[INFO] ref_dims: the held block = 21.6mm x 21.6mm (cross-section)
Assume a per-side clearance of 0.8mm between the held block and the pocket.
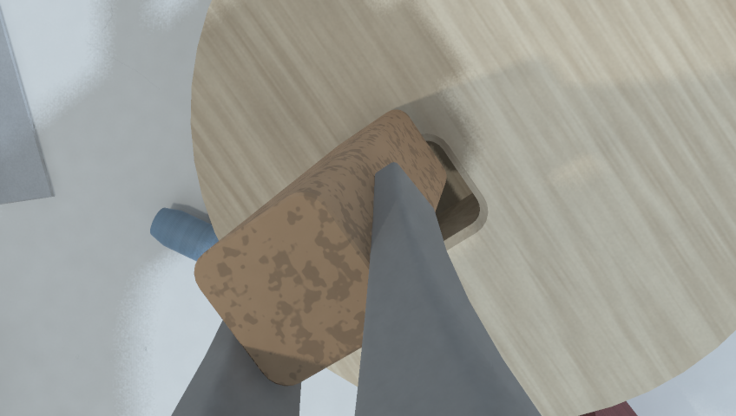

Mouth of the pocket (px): (418, 201)
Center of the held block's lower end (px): (388, 167)
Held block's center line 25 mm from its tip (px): (369, 193)
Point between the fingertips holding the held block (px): (340, 230)
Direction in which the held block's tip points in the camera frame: [0.17, -0.26, 0.95]
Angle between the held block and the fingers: 17 degrees
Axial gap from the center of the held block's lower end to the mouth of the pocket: 1.9 mm
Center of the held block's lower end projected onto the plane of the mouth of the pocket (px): (390, 165)
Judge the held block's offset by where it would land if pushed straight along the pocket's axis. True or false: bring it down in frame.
True
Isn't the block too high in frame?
Yes
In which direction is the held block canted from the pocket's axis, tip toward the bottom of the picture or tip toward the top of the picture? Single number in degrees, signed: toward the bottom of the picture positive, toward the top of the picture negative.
0
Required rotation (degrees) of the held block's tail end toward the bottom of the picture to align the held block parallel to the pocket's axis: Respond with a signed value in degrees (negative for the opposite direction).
0
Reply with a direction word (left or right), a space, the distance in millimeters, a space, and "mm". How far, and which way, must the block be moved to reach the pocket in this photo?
right 6.9 mm
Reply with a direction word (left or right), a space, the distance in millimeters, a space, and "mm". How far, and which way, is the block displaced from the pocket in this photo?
left 6.9 mm
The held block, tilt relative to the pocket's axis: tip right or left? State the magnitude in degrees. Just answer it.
2 degrees left
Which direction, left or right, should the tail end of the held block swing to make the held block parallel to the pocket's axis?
Left
